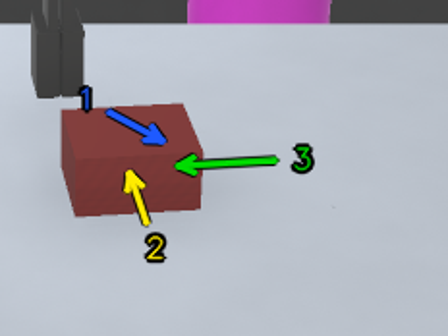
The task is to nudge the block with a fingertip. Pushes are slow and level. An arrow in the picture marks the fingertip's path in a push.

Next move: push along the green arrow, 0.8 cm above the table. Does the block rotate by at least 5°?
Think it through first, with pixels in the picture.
The push goes from (274, 160) to (178, 165).
In the picture, it goes mostly left.
The center of mass is at (130, 159). Projected to the push's height, it's at (129, 168).
The push's line passes through the center of mass.
Pushing left, through the center of mass, slides it with almost no turn.
Answer: No.
